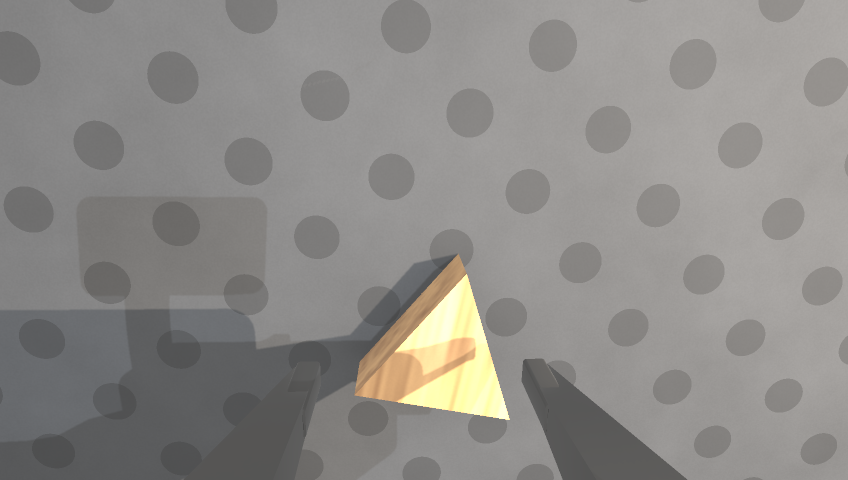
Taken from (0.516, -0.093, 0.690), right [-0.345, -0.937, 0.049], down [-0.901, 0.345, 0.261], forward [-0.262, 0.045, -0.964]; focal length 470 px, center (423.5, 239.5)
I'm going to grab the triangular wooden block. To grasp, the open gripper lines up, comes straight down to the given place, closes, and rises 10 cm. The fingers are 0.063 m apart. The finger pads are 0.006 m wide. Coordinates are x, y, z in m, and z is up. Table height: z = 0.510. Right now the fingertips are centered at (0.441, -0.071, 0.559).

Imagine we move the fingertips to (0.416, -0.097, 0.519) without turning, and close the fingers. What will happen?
A finger hits the triangular wooden block on the way in.

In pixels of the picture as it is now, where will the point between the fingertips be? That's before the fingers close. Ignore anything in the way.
(497, 348)
